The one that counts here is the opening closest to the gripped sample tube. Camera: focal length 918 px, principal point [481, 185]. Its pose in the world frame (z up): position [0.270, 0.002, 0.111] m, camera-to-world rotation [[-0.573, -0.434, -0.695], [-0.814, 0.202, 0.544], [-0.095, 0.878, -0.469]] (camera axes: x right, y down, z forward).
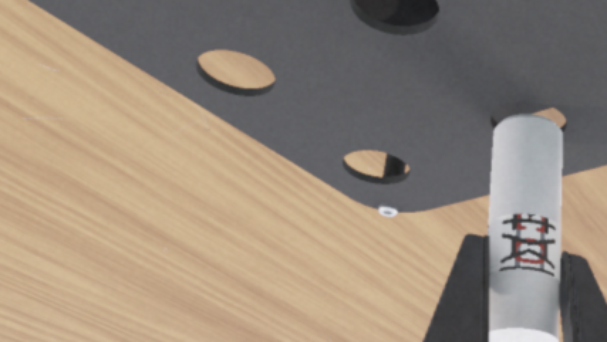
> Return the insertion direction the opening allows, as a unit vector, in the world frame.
[0.00, 0.00, -1.00]

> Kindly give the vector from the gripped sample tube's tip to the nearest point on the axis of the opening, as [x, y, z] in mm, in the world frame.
[-0.1, 0.2, 0.0]

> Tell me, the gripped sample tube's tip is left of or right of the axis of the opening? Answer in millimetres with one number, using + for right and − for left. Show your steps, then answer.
Tip at [528, 130], opening at [528, 122]
Gap along the axis ≈ 1.8 mm
Pushed straight in, it lands at [528, 122]
Its miss has a component of 0.5 px right
Scale that way ≈ 5.38 px/mm
Offset = 0.5 / 5.38 = 0.1 mm
=> 0.1

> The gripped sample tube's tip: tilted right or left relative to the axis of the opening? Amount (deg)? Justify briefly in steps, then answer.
Tip at [528, 130]
30 mm back along its center line: [522, 281]
If it were straight, that would be at [515, 280]
The difference has a component of 6.8 px right
At about 5.9 px/mm, that's 6.8 / 5.9 = 1.2 mm
Its rear end leans asin(1.2 / 30) = 2° that way, so its tip points left
=> 2° left
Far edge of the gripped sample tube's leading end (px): [526, 146]
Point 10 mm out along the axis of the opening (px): [524, 169]
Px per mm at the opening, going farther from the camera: 2.9
